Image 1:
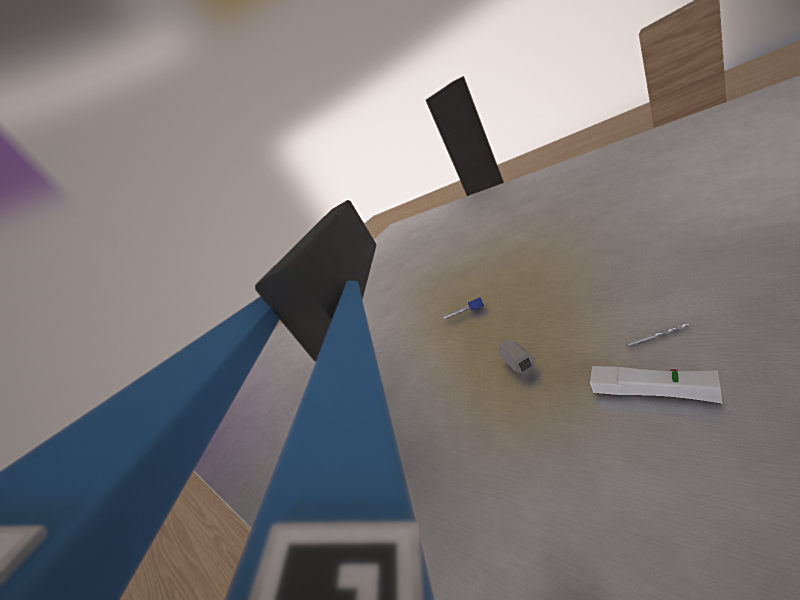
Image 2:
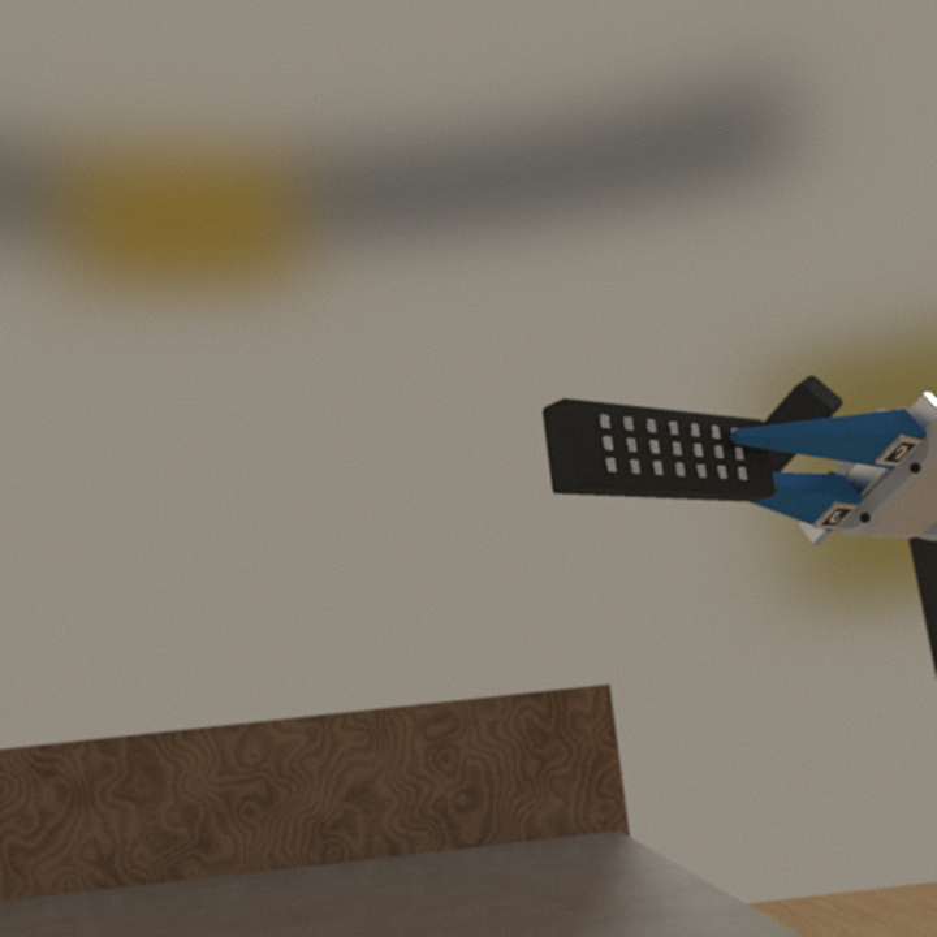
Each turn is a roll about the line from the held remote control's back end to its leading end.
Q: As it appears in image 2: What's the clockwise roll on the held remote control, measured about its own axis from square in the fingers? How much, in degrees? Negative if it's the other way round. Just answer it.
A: 30
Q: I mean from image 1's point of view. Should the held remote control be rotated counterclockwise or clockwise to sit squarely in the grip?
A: clockwise
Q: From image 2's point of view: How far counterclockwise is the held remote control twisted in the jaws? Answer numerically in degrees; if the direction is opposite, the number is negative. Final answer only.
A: -30
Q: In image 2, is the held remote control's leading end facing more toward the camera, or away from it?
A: toward
